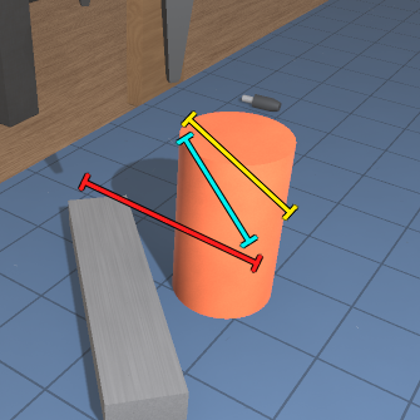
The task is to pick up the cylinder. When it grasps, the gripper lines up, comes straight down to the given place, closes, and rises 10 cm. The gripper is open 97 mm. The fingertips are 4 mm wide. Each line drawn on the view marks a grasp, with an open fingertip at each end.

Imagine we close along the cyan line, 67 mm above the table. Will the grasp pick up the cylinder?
Yes
